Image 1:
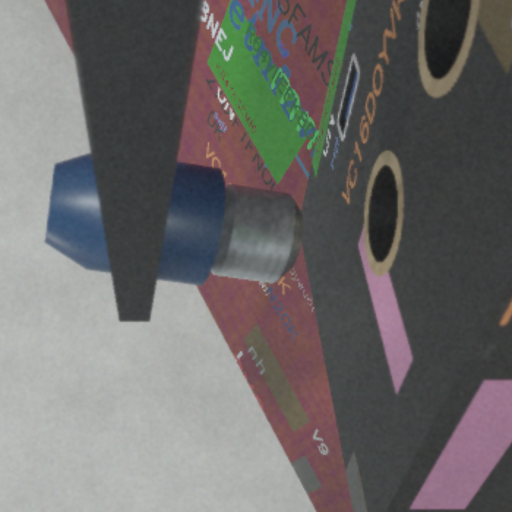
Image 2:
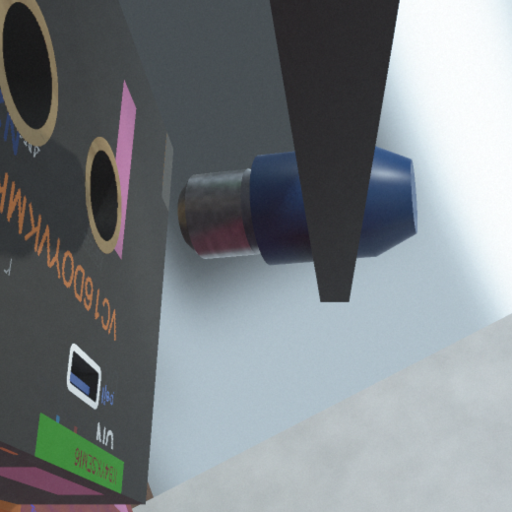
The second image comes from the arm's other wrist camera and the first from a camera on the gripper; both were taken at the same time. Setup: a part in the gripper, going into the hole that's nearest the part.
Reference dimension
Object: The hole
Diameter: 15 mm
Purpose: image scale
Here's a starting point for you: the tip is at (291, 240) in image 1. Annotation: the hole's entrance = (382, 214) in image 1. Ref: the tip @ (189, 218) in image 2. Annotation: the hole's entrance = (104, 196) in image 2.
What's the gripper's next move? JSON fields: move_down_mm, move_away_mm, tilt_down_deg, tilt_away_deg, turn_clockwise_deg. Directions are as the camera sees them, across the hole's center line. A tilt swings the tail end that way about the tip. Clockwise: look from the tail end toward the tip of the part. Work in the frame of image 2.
{"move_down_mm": -3.7, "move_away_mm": -4.9, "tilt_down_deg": 5, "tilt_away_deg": 10, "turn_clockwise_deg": 0}
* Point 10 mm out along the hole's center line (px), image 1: (318, 214)
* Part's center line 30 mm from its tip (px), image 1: (110, 212)
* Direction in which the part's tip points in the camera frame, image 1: [0.98, 0.12, 0.15]
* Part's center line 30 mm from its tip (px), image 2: (357, 202)
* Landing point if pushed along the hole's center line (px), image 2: (114, 218)
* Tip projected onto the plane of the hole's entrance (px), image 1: (371, 240)

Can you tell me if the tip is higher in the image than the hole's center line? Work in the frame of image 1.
No

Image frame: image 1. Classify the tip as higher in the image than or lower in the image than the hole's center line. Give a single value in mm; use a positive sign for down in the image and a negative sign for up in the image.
4.1

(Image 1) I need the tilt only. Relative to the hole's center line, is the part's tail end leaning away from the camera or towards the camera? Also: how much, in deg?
Towards, 7 degrees
